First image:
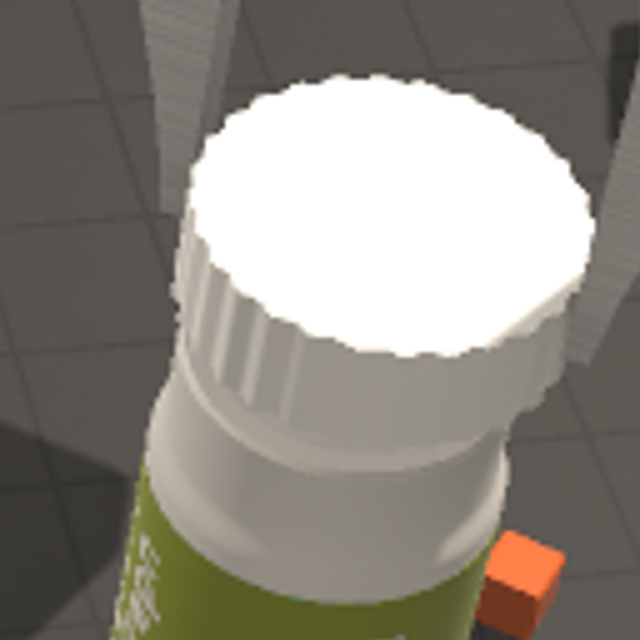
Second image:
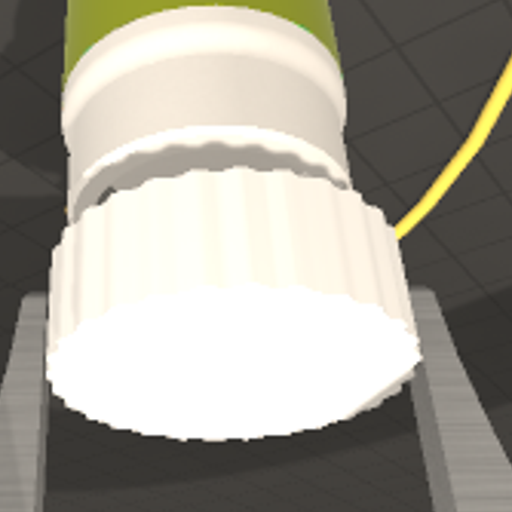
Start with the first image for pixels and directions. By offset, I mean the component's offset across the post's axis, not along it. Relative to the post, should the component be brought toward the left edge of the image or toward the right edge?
It should be brought toward the left edge.
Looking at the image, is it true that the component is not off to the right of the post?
No
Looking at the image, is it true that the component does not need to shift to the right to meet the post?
Yes
